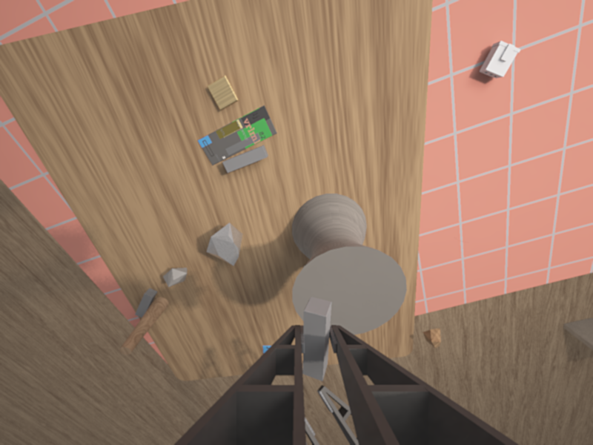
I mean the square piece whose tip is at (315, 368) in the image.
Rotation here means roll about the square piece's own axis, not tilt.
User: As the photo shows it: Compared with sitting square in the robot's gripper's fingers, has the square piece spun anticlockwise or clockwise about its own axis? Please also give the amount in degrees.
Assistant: Clockwise, 21°

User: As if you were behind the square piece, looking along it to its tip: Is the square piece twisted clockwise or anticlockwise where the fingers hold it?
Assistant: Clockwise
